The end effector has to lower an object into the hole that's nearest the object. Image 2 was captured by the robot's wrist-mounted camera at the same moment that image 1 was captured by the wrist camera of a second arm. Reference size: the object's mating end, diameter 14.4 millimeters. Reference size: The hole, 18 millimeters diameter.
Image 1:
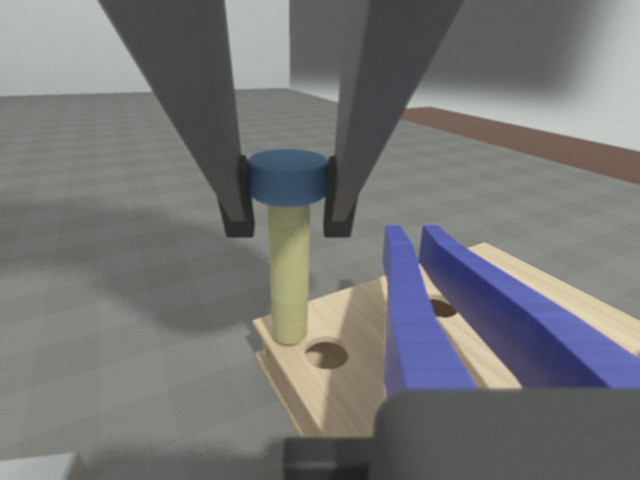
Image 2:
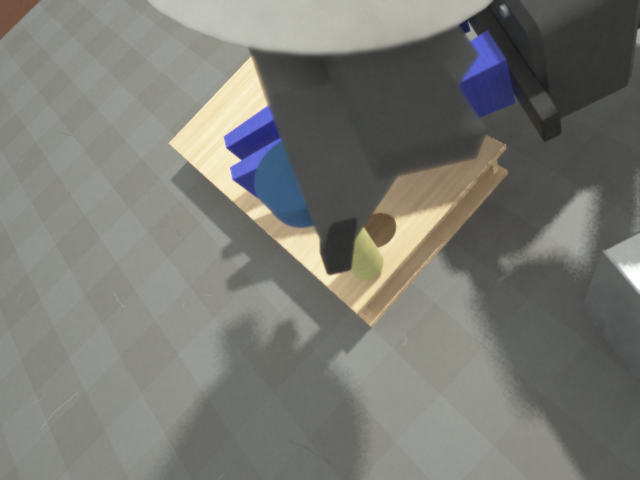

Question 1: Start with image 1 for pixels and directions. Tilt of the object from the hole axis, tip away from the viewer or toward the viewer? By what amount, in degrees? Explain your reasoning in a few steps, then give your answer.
Tip at (290, 331)
50 mm back along its center line: (288, 222)
If it were straight, that would be at (288, 222)
The difference has a component of 0.0 px toward the viewer
At about 1.28 px/mm, that's 0.0 / 1.28 = 0.0 mm
Its back end leans asin(0.0 / 50) = 0° that way
Final answer: 0°
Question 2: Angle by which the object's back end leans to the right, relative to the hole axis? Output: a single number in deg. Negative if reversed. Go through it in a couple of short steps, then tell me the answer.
Tip at (290, 331)
50 mm back along its center line: (288, 222)
If it were straight, that would be at (288, 222)
The difference has a component of 0.0 px to the right
At about 2.89 px/mm, that's 0.0 / 2.89 = 0.0 mm
Its back end leans asin(0.0 / 50) = 0° that way
Final answer: 0
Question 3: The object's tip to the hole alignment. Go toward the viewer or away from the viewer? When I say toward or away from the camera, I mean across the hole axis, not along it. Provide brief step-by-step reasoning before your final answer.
Image 1: tip at (290, 331), hole at (326, 351)
Image 2: tip at (366, 263), hole at (375, 228)
Let g be the gap along the axis, d the offset away from image 1's camera, and s the offset to the right in image 1
s ≈ -15.2 mm
In image 1 it looks 7.0 mm out along the axis: 0.7 g + 0.72 d + 0.05 s = 7.0
In image 2 it looks -10.5 mm across the axis (right is positive): -0.98 d + 0.19 s = -10.5
Solving: g = 3.1 mm, d = 7.8 mm
Final answer: Toward
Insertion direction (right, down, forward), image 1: [-0.03, 0.87, 0.49]
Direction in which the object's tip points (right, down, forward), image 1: [-0.03, 0.87, 0.49]
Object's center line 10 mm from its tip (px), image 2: (359, 254)
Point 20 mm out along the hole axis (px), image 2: (361, 207)
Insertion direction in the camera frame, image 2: [0.36, 0.40, 0.84]
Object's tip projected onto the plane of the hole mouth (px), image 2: (368, 266)
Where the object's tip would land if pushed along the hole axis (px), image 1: (290, 337)
